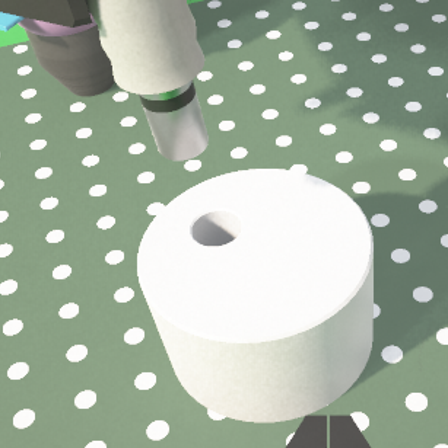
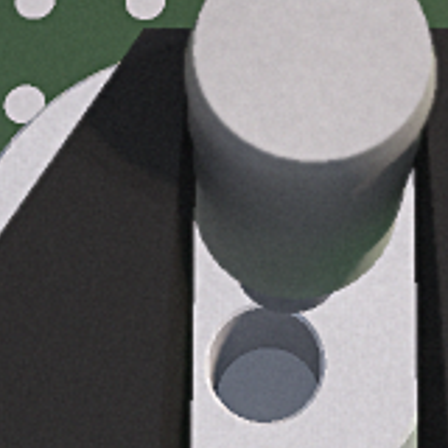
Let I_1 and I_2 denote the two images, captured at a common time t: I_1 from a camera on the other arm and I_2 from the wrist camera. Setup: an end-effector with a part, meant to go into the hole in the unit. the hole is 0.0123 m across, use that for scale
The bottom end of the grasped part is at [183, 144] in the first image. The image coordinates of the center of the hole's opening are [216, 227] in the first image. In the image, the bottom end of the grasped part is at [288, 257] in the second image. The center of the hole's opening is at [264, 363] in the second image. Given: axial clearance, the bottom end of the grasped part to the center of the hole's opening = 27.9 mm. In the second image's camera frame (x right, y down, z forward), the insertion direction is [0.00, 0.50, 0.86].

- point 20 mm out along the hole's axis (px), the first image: [200, 161]
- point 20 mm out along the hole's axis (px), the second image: [260, 313]
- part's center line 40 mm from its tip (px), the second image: [306, 99]
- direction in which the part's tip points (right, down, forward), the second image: [-0.04, 0.49, 0.87]
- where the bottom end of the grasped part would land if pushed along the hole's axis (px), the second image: [291, 334]
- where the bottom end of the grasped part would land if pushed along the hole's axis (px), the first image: [208, 238]
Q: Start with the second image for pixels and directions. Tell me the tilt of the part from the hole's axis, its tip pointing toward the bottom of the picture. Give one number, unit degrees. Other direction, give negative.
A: -0.9
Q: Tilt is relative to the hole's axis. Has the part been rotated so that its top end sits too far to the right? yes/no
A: yes
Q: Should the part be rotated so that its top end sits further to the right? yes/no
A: no
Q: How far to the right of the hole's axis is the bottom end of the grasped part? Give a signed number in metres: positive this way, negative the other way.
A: 0.0028
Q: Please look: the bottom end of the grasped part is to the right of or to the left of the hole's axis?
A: right
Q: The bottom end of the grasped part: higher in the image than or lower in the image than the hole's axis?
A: higher
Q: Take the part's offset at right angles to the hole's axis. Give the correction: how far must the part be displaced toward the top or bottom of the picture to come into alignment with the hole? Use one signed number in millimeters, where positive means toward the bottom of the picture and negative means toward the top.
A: +3.1 mm
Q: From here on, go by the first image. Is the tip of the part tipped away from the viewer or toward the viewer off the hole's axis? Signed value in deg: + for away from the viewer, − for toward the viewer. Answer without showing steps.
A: -0.7
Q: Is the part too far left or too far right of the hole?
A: left
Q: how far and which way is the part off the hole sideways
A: 2.6 mm left
